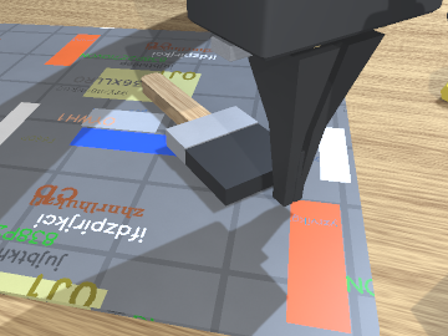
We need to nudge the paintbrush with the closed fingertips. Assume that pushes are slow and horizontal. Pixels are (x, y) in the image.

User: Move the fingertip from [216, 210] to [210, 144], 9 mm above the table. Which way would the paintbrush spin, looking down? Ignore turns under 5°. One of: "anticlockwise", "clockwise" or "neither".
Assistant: anticlockwise
